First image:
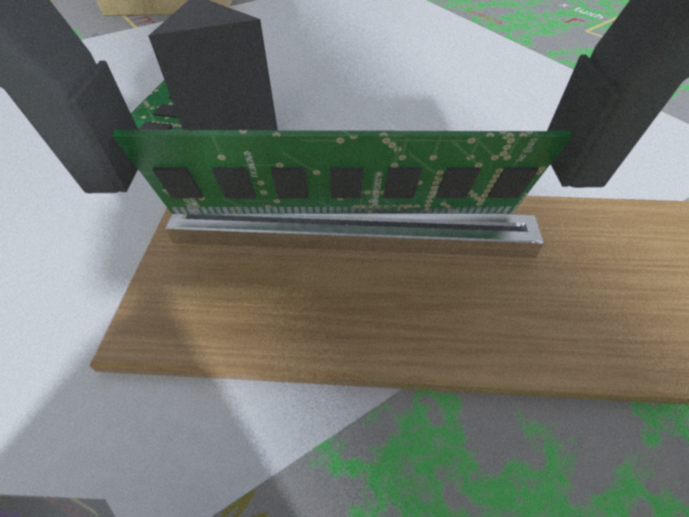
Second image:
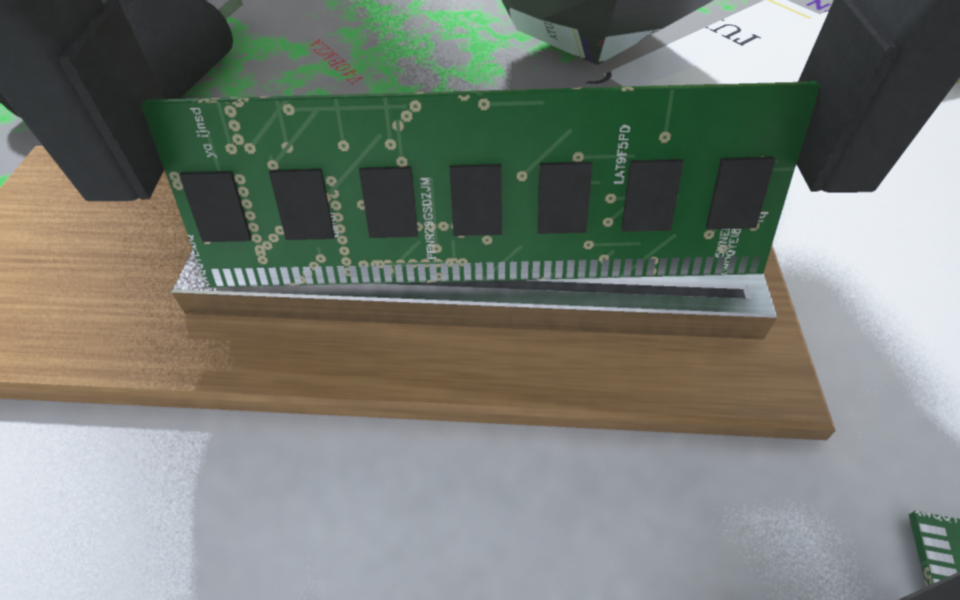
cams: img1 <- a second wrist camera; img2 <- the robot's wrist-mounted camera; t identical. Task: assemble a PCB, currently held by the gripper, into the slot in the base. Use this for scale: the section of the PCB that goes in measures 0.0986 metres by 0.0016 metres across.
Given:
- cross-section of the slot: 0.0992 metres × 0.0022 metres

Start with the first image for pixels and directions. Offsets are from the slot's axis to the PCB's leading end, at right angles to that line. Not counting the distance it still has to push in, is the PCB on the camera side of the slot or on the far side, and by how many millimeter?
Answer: On the far side, 1.6 mm.
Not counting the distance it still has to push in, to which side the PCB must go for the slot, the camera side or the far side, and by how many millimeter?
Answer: To the camera side, 1.6 mm.
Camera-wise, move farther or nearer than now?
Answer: Nearer
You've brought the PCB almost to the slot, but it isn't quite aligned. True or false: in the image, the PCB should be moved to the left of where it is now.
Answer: False
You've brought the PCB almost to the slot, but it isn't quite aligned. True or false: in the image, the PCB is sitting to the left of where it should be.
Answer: True
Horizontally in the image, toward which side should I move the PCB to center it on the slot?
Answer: The right.
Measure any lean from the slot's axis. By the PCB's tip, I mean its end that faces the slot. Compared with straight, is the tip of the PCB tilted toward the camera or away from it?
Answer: The tip is tilted 15° away from the camera.
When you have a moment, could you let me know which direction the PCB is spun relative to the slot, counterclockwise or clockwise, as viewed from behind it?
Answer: Counterclockwise
